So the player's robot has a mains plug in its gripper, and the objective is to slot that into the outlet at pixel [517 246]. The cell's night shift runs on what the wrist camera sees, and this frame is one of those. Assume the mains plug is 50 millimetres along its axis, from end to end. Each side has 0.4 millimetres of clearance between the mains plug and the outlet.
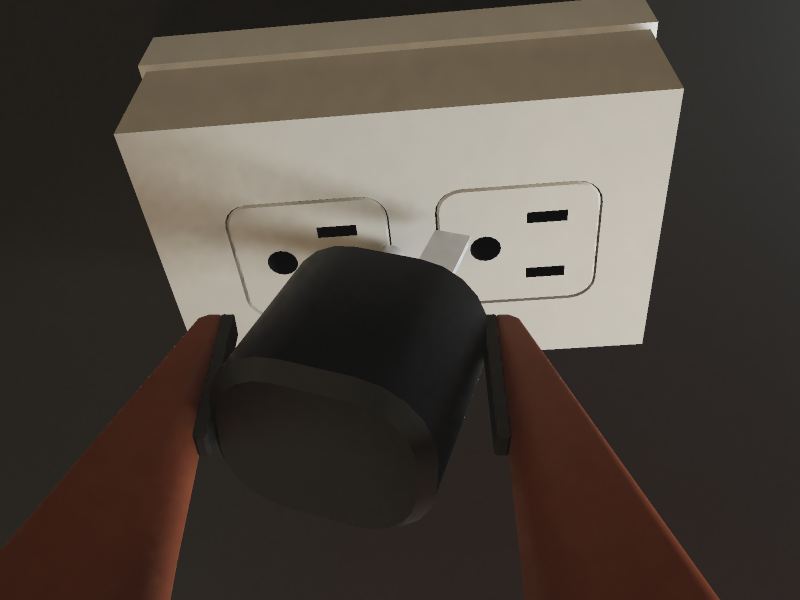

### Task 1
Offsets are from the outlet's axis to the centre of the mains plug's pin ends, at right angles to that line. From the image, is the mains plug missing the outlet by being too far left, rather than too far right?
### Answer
Yes
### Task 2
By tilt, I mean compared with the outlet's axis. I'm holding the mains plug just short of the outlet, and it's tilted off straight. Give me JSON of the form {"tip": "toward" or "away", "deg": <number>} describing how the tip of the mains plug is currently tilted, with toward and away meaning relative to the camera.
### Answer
{"tip": "away", "deg": 9}
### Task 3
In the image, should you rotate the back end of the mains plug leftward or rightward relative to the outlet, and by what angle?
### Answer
Rightward, 17°
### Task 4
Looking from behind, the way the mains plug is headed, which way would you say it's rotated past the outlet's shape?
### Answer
Clockwise.
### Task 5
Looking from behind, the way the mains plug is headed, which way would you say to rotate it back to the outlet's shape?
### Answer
Counterclockwise.
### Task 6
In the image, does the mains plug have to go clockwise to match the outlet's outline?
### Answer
No.
